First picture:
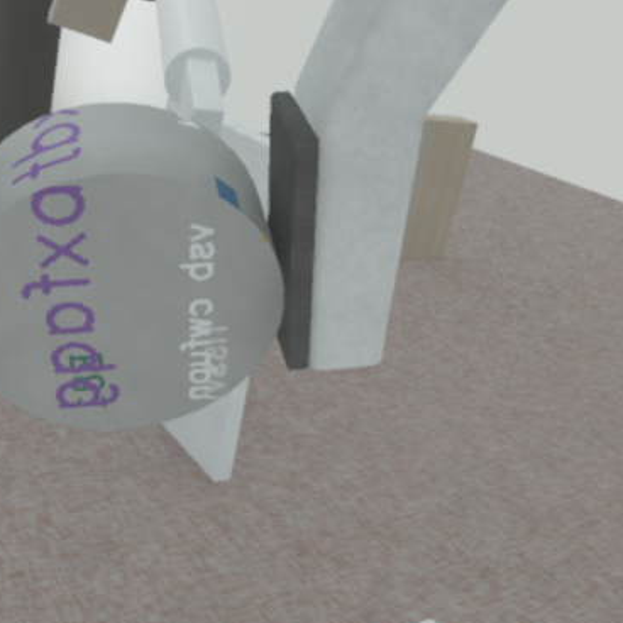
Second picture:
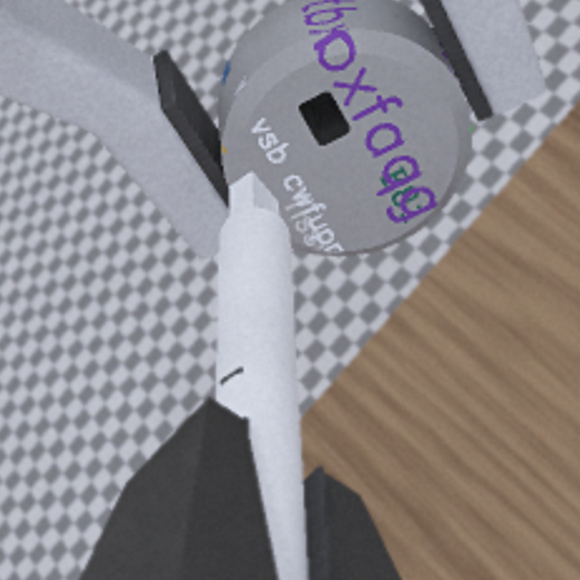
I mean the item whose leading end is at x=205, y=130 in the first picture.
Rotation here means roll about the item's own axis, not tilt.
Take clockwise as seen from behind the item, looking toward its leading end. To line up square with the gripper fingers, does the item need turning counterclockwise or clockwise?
counterclockwise
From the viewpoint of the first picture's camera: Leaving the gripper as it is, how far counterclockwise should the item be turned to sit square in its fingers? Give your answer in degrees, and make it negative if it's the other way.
-13.5
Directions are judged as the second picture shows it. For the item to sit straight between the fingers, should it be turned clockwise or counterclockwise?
counterclockwise
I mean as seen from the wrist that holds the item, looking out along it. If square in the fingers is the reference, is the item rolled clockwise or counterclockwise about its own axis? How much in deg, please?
clockwise, 13.5°
